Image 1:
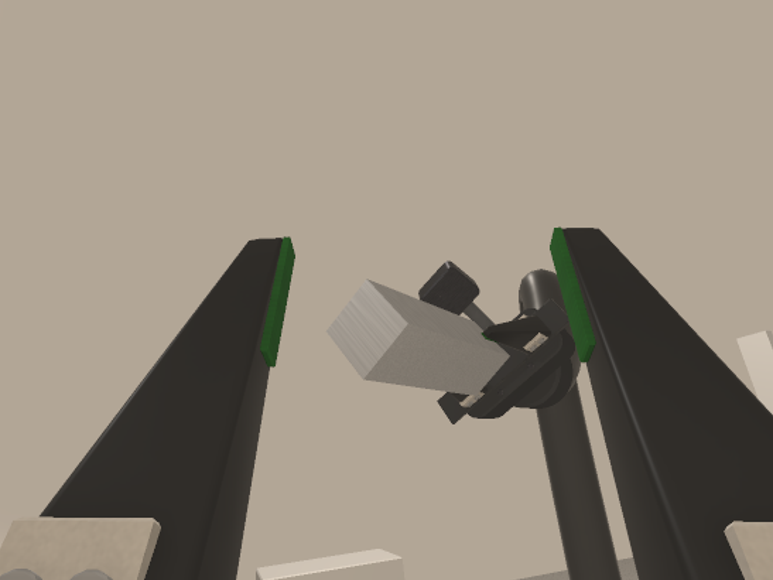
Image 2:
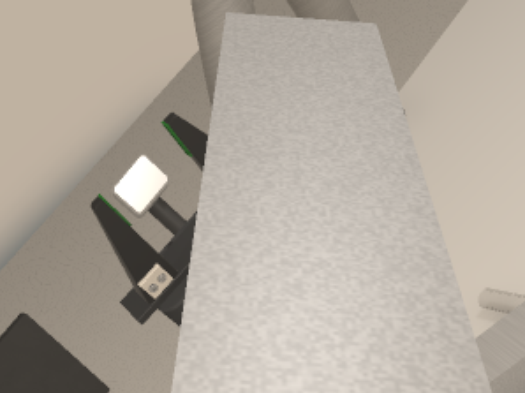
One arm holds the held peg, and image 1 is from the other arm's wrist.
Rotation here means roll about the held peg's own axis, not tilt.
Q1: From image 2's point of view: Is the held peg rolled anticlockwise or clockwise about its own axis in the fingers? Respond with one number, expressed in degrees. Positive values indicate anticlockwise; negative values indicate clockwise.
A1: -8.0
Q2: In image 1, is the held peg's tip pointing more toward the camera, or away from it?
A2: Toward
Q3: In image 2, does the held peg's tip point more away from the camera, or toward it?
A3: Away
